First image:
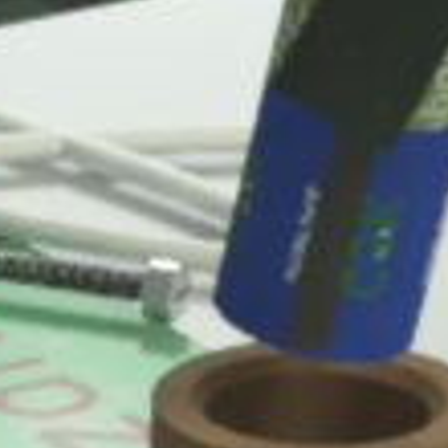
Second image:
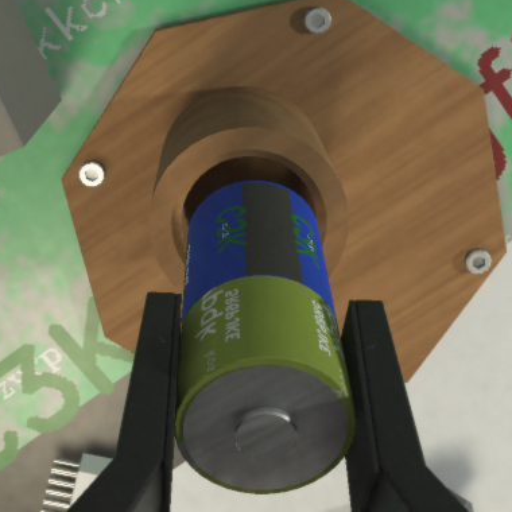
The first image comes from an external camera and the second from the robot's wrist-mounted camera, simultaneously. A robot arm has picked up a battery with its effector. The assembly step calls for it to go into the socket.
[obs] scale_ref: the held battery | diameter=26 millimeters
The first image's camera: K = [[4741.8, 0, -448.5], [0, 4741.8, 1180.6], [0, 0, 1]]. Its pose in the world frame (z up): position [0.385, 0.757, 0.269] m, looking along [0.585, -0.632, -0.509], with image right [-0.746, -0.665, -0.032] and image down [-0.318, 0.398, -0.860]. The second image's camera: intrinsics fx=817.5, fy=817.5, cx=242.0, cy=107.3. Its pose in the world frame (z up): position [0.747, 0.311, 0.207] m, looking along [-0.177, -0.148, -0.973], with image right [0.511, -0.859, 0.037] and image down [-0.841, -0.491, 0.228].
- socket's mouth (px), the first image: (318, 397)
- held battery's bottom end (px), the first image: (312, 320)
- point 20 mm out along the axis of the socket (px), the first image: (326, 246)
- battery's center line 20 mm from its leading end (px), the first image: (350, 171)
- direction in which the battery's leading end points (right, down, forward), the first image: [-0.15, 0.83, 0.54]
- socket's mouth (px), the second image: (249, 224)
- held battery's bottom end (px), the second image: (253, 237)
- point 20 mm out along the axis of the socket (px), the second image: (254, 263)
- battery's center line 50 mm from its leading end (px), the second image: (265, 430)
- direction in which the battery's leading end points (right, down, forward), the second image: [-0.02, -0.40, 0.91]
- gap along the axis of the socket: 10.1 mm
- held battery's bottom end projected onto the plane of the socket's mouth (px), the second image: (250, 218)
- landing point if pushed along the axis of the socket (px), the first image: (308, 396)
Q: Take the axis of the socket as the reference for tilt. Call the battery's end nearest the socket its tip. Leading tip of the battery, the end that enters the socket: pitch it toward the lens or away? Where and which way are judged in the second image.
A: Away
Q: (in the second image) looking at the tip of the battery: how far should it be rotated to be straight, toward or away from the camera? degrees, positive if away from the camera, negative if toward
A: +10°
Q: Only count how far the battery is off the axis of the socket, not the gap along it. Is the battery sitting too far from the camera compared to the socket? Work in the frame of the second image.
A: No
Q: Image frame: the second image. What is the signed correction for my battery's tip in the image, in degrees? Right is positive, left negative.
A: -2°
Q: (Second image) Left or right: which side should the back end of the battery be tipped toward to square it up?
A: Right
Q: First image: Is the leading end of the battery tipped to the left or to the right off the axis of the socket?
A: left
